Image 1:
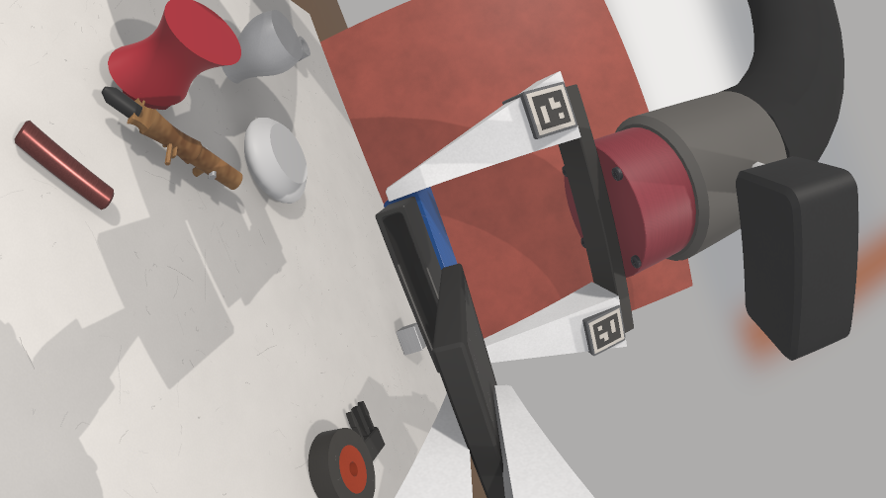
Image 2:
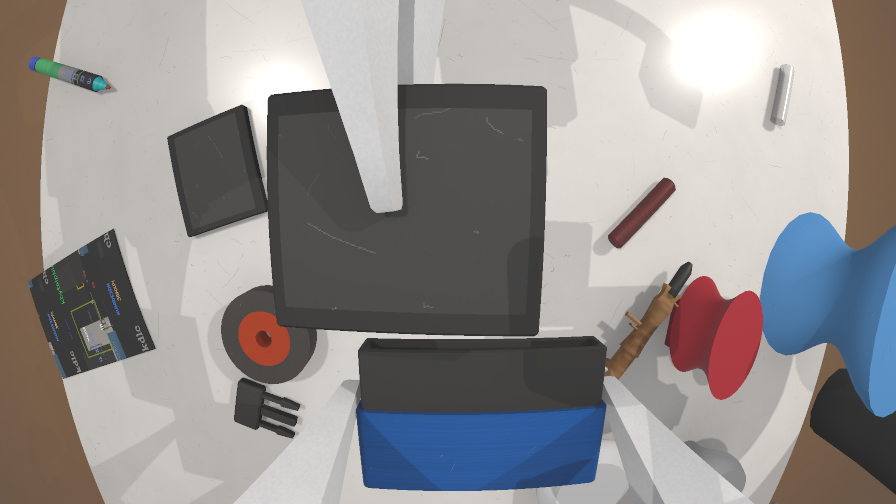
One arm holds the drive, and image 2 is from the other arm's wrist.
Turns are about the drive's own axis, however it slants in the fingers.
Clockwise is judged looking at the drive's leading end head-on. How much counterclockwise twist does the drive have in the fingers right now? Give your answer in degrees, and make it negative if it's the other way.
-16
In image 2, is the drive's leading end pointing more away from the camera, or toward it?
Away
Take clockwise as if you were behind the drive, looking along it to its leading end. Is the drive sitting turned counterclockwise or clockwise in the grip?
Counterclockwise
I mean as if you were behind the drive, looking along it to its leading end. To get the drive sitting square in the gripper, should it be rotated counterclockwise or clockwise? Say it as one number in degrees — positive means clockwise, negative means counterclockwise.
16
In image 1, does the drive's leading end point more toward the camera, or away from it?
Away
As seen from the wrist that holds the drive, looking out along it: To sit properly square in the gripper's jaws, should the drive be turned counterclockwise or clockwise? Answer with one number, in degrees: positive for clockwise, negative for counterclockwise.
16
